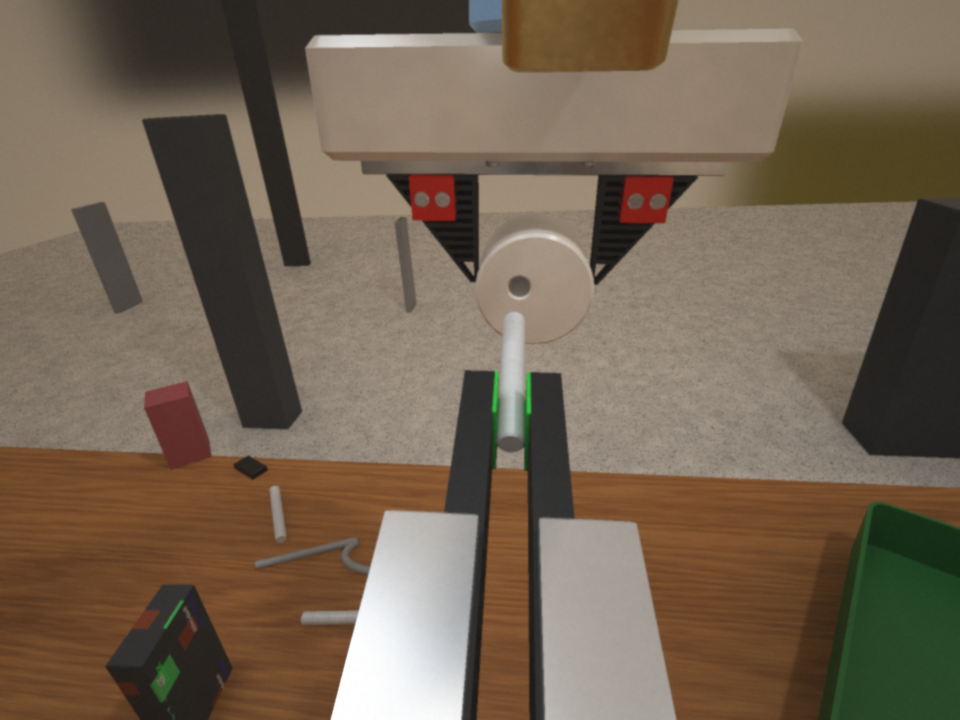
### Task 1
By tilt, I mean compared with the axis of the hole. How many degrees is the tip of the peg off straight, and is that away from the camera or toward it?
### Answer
9°, toward the camera

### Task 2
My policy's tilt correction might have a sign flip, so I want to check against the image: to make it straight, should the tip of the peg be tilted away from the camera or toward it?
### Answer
The tip should be tilted away from the camera.

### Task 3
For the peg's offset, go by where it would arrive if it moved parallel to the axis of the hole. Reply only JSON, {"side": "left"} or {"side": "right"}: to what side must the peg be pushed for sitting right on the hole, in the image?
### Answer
{"side": "right"}

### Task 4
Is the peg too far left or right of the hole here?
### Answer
left

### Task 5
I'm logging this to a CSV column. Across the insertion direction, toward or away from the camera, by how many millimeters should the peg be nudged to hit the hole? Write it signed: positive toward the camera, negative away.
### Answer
7

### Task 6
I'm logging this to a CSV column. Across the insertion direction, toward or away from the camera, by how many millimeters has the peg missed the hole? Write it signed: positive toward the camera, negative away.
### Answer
-7
